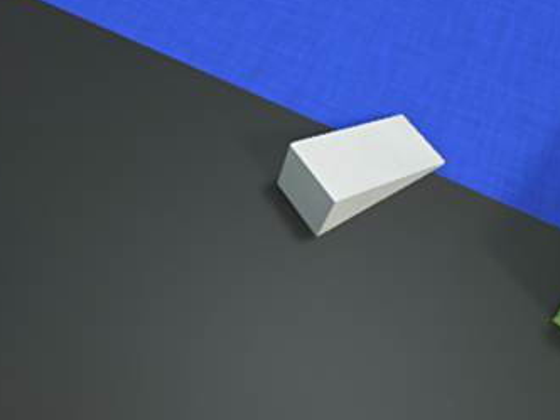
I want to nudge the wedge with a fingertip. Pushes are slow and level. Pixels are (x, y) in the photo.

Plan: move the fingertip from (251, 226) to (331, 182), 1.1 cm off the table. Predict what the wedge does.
It slides along with almost no turn.
